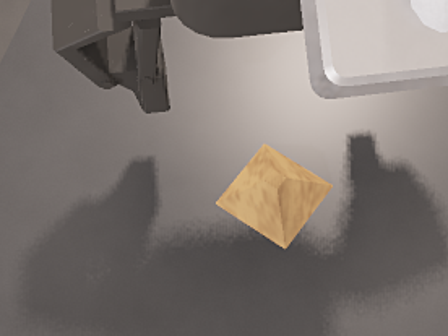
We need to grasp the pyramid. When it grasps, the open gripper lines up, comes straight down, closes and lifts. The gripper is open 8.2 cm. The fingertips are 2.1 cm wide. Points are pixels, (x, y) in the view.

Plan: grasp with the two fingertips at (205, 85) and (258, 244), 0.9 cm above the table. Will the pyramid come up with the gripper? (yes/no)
no
